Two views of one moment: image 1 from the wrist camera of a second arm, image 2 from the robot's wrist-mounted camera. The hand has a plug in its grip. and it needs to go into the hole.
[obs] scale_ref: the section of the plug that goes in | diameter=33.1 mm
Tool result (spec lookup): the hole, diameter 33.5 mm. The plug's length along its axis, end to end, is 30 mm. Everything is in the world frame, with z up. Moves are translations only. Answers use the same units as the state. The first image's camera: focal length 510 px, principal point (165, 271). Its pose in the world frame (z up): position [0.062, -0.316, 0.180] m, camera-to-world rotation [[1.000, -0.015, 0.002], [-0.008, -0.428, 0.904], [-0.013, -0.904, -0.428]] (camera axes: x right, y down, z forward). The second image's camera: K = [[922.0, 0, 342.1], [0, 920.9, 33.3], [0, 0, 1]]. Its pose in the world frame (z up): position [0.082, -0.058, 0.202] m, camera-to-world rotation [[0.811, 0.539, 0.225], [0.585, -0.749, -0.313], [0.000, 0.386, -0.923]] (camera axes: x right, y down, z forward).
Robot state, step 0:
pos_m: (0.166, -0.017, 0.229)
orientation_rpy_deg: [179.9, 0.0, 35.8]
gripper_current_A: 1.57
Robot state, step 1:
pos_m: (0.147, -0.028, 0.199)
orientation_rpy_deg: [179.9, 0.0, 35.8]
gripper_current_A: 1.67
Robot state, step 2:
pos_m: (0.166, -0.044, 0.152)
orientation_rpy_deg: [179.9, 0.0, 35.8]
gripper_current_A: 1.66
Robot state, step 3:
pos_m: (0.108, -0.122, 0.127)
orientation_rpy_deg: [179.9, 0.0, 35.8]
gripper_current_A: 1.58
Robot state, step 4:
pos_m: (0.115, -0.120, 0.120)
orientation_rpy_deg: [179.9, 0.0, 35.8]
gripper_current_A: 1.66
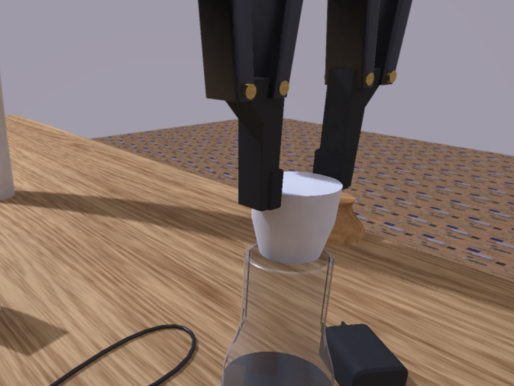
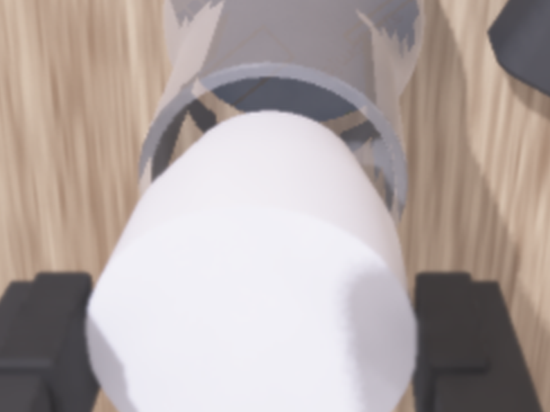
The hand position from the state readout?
(0.115, -0.120, 0.120)
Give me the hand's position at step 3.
(0.108, -0.122, 0.127)
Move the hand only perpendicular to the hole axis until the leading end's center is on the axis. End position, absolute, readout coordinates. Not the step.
(0.115, -0.120, 0.120)
